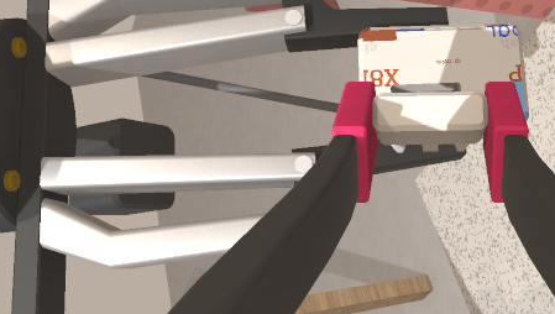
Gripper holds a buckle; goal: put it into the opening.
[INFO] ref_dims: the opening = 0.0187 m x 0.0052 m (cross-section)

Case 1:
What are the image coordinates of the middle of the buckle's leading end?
(430, 142)
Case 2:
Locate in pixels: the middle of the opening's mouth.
(426, 92)
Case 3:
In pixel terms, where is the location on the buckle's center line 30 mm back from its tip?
(430, 115)
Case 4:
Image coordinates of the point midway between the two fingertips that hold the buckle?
(430, 115)
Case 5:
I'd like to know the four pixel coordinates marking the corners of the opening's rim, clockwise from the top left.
(390, 84), (460, 82), (461, 101), (391, 103)
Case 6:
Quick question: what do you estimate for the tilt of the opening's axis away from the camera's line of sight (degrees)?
15 degrees
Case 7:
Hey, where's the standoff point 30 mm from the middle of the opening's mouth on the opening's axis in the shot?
(435, 58)
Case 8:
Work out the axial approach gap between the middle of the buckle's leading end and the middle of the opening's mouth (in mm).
11.9 mm
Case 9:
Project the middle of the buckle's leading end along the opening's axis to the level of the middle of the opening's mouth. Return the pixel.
(426, 150)
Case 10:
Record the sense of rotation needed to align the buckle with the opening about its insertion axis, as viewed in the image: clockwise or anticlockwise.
anticlockwise
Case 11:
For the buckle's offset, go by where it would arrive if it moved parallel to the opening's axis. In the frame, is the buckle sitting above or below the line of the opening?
Below
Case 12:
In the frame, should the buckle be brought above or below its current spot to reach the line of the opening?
Above
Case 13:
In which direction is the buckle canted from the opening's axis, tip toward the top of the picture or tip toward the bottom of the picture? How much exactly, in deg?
0 degrees
